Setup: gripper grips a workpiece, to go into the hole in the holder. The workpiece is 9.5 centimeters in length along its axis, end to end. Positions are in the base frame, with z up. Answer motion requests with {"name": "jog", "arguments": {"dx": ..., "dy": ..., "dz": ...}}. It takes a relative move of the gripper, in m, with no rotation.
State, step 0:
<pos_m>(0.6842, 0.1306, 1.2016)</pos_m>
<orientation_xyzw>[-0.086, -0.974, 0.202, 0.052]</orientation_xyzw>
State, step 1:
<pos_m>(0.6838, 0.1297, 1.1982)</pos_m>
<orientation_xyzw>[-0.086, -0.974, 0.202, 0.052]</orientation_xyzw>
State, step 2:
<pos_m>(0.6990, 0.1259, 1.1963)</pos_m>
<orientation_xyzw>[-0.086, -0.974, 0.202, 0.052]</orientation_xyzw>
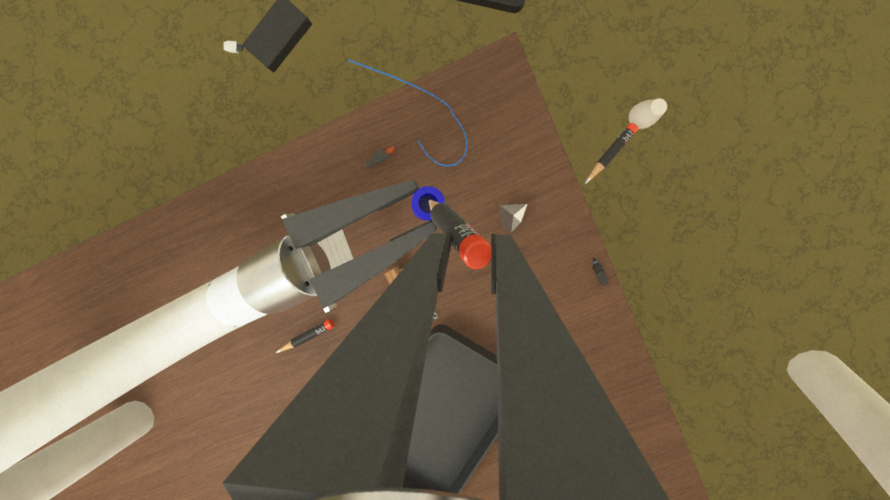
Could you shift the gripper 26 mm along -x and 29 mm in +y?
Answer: {"name": "jog", "arguments": {"dx": -0.0260, "dy": 0.0290, "dz": 0.0000}}
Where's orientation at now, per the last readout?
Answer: [-0.086, -0.974, 0.202, 0.052]
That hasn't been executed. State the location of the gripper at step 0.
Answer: (0.6842, 0.1306, 1.2016)
